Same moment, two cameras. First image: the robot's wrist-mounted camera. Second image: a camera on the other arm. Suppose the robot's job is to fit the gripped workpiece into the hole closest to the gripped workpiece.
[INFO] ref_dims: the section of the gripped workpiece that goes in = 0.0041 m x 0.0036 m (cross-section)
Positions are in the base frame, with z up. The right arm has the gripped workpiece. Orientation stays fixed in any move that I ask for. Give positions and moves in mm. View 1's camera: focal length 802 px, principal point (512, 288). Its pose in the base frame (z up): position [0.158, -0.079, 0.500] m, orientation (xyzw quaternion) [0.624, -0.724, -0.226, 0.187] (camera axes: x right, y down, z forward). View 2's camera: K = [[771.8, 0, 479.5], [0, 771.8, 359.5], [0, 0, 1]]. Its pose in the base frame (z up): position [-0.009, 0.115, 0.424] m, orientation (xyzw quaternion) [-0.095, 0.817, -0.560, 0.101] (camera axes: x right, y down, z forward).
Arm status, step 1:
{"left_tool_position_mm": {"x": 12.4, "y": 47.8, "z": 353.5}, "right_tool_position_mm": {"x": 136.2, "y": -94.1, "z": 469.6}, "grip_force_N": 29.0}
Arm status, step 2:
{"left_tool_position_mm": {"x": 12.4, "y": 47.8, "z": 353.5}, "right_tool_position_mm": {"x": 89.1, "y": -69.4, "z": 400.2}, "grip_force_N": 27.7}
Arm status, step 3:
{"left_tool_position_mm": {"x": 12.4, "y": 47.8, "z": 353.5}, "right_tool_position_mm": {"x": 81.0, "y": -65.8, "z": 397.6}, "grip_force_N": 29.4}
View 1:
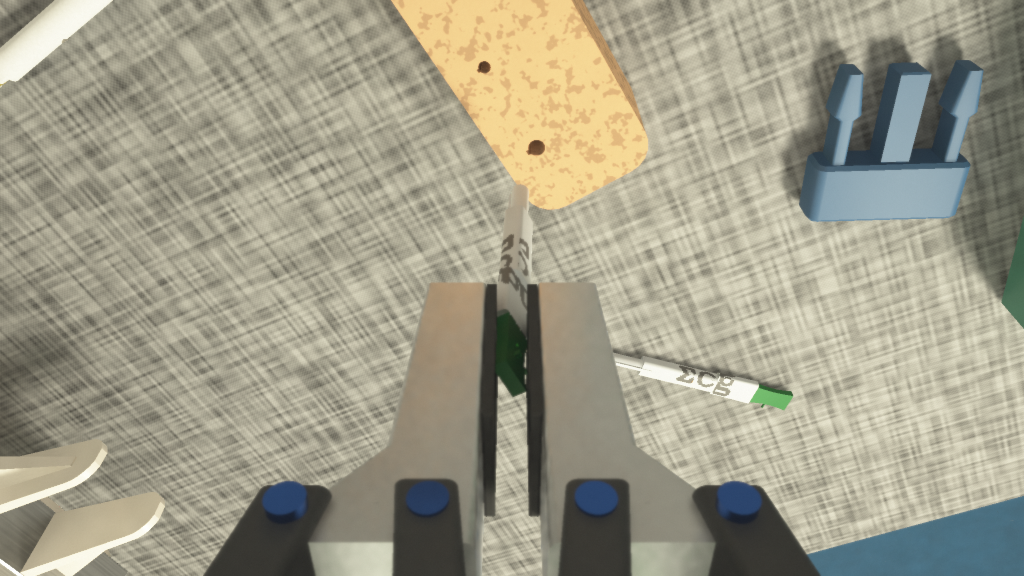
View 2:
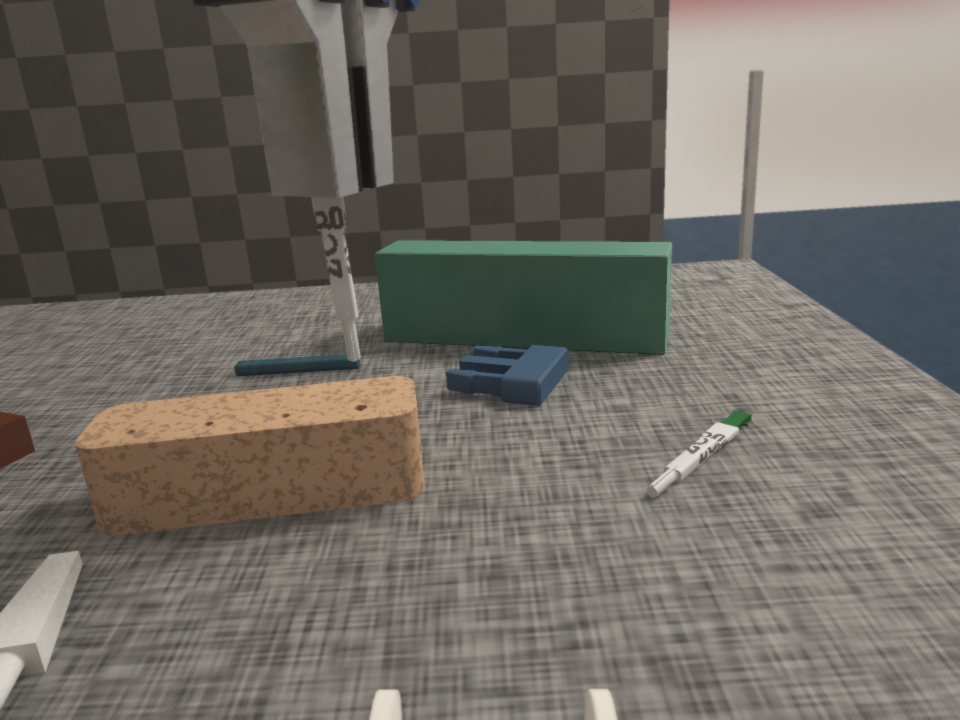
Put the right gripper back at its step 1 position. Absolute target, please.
{"x": 136.2, "y": -94.1, "z": 469.6}

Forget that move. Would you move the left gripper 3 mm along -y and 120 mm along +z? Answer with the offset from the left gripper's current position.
{"x": 0.0, "y": -3.0, "z": 120.0}
